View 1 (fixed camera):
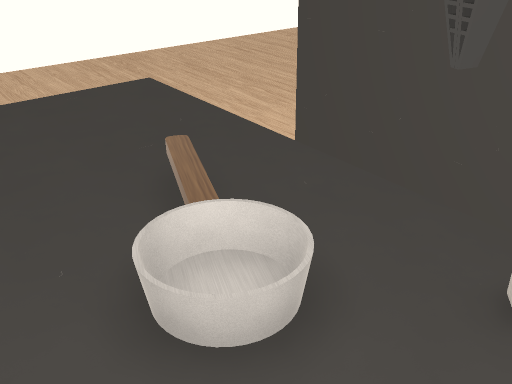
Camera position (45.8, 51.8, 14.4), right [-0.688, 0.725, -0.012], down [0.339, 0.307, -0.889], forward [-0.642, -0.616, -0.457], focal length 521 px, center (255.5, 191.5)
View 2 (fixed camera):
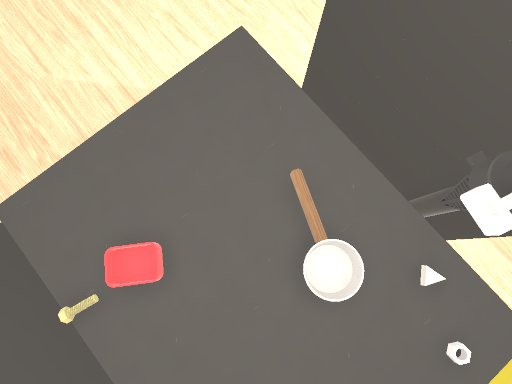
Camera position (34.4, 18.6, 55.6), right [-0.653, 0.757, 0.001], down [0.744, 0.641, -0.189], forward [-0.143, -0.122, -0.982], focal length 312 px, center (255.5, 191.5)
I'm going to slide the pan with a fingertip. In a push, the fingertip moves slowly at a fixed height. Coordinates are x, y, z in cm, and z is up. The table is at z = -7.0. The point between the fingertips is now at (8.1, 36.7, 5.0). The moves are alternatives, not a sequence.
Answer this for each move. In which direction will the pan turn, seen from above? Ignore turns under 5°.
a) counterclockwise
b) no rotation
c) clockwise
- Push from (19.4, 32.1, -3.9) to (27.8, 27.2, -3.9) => a
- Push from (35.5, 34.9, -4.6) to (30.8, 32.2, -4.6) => b
